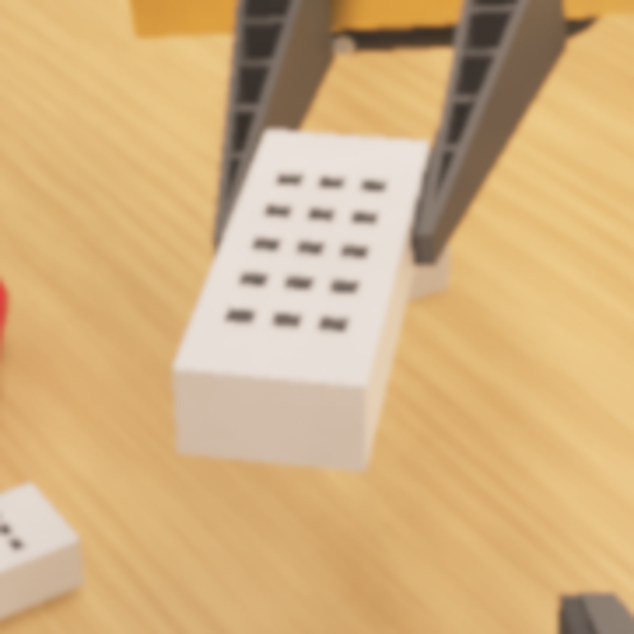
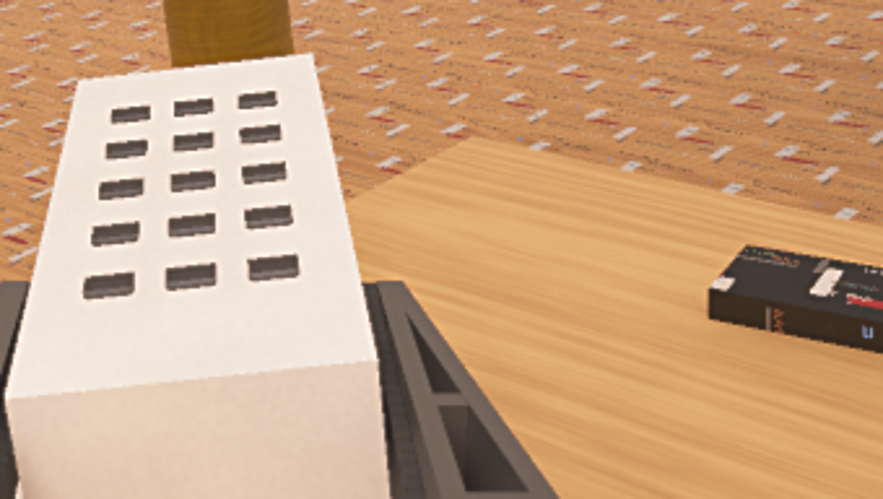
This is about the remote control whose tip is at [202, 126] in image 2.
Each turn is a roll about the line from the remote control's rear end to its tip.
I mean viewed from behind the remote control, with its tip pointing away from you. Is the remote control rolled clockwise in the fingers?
No

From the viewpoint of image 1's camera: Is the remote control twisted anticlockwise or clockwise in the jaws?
Clockwise

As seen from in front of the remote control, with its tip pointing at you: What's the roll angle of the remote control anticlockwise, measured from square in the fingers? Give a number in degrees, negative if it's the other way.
-7

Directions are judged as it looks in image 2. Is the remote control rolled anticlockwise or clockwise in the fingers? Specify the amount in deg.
Anticlockwise, 7°
